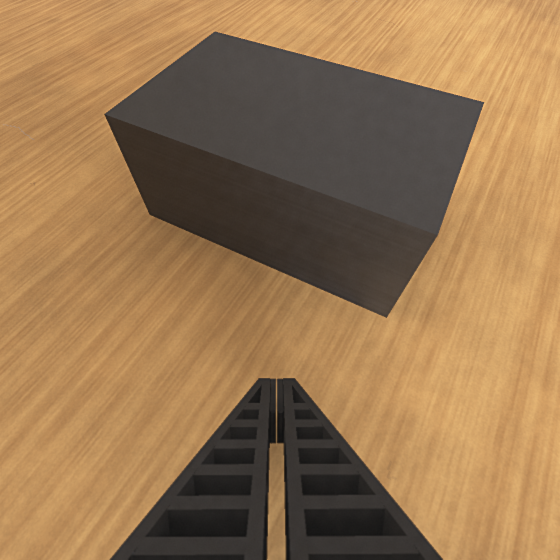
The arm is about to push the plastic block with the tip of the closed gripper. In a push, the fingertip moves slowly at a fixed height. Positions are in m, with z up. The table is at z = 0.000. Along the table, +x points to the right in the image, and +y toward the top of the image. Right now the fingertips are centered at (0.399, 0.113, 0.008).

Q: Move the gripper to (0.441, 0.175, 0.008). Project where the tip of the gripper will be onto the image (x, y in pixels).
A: (386, 231)

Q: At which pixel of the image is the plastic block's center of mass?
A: (295, 165)

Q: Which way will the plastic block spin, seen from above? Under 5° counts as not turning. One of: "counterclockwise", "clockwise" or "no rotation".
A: counterclockwise
